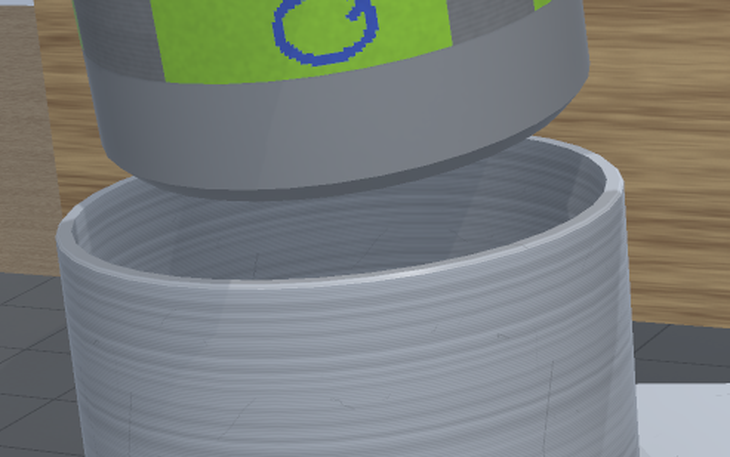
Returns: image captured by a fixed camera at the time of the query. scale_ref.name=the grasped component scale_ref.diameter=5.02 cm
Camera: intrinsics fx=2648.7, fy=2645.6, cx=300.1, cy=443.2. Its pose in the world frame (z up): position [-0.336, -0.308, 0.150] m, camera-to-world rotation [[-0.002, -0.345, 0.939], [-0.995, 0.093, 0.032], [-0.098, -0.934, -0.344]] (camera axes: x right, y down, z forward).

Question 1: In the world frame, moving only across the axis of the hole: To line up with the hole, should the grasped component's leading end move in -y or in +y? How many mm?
+y, 1.8 mm

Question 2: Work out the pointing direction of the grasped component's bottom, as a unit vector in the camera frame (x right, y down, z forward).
[0.16, 0.89, 0.43]

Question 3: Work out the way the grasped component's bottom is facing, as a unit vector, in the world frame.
[0.09, -0.06, -0.99]

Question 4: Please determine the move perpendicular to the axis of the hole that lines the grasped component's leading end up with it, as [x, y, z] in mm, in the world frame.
[5.8, 1.8, 0.0]

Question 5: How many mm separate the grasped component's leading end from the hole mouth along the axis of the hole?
10.2 mm

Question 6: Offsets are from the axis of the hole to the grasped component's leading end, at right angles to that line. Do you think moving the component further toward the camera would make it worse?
Yes

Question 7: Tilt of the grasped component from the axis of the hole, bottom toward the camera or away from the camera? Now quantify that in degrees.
Away, 5.2°

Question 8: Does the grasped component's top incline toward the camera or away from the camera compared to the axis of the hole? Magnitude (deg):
Toward, 5.2°

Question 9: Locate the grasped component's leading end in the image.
(346, 115)

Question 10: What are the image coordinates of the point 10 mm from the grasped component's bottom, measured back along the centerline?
(331, 22)

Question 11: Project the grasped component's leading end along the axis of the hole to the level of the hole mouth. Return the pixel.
(356, 212)

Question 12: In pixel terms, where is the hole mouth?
(337, 199)

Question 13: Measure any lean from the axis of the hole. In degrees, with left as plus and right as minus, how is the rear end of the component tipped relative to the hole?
+3.7°

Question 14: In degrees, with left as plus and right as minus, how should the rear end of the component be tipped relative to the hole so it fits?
-3.7°
